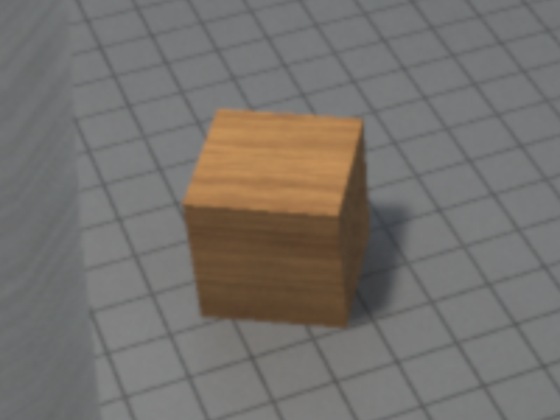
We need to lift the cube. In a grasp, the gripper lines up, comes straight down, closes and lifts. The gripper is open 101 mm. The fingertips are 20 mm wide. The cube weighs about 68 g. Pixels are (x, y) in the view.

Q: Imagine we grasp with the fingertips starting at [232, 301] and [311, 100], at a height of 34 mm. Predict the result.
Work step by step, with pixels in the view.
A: Way in: clear.
The fingers overlap it by 14 mm from their tips.
Width at the pads: 48 mm
Once gripped, the pads press on it head-on.
Weight: about 68 g
Center of mass: [281, 218], 2 mm horizontally from the middle of where it's gripped
The pads can hold that.
Answer: It's held firmly, and lifts cleanly.
